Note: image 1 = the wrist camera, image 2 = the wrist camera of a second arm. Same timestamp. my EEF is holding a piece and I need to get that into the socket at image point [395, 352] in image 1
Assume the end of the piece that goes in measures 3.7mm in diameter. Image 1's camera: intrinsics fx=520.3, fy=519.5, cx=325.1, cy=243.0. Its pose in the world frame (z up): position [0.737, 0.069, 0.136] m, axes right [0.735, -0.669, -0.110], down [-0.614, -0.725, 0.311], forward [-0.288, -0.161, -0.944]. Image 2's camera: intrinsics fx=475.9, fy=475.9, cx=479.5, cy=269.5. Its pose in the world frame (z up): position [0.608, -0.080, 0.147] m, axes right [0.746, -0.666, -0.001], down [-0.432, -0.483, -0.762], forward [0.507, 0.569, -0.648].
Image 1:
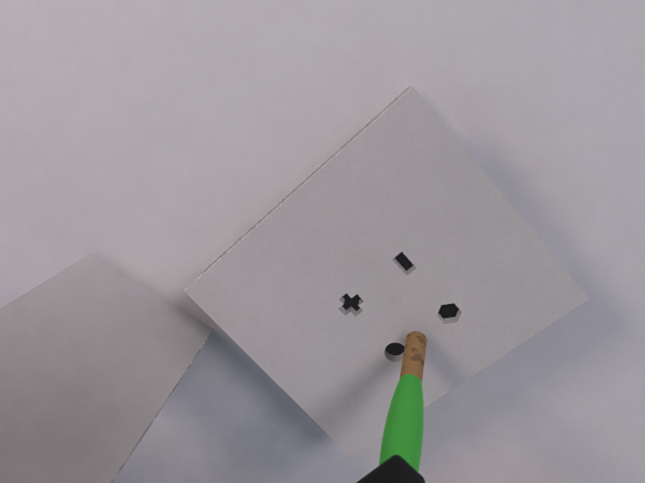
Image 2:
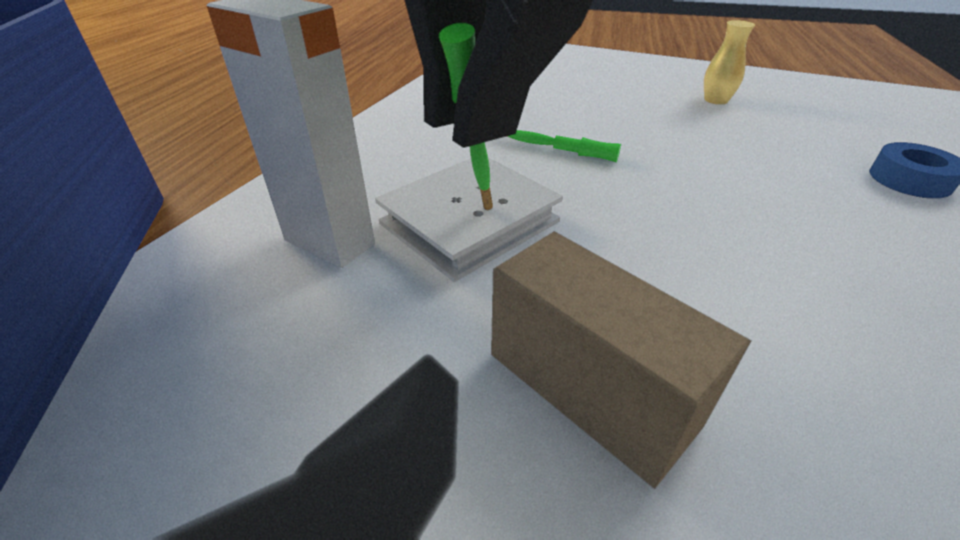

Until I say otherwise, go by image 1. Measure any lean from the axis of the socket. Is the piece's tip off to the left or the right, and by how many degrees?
The right, 9°

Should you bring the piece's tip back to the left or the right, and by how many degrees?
The left, 9°

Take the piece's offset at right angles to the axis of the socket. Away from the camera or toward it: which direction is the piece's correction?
Away from the camera.

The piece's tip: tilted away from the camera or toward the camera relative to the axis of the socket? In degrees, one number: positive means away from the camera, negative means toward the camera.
-14

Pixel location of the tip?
(416, 338)

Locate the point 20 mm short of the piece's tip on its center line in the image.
(404, 428)

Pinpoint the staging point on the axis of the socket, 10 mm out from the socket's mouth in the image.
(396, 382)

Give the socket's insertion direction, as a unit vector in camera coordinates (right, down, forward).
[0.11, -0.31, 0.94]

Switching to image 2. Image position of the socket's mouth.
(478, 213)

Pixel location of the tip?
(488, 206)

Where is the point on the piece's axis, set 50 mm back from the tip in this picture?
(467, 89)

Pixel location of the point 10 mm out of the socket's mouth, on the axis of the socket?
(478, 189)

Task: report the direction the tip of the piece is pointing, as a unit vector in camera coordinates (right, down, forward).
[0.14, 0.56, 0.81]

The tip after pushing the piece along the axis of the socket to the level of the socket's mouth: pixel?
(488, 208)

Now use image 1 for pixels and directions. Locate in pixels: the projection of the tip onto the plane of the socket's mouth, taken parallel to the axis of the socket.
(416, 336)

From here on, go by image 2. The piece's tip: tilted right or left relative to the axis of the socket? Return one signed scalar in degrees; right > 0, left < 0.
8

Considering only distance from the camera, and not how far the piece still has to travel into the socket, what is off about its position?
It is too far from the camera

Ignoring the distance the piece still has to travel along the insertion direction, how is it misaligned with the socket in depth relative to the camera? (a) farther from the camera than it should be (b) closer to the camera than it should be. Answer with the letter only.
a
